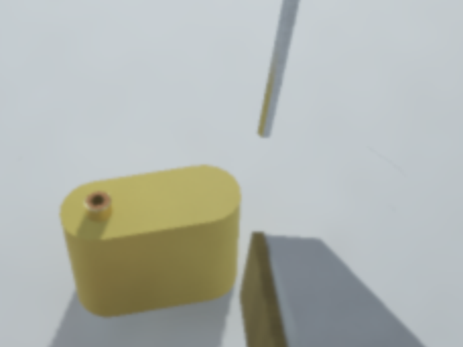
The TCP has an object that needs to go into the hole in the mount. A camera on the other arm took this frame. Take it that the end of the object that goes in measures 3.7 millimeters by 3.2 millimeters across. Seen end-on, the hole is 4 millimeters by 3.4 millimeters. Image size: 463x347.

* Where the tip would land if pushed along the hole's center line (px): [260, 175]
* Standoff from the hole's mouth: 14.6 mm
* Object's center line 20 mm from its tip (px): [276, 73]
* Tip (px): [264, 133]

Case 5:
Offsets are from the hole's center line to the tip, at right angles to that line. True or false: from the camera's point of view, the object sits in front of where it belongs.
False

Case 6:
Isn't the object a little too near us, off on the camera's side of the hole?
No
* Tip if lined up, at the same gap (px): [90, 158]
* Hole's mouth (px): [97, 200]

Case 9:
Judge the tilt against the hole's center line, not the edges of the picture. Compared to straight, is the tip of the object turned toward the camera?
No

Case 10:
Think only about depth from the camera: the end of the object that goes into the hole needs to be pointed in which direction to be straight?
Toward the camera

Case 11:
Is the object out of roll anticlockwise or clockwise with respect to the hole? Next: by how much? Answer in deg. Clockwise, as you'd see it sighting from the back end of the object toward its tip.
Can't tell exactly from this view: probably between 26 deg clockwise and 16 deg anticlockwise. A closer look or another angle would help.
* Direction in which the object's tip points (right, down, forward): [0.00, 0.63, 0.78]
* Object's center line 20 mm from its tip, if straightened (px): [269, 66]
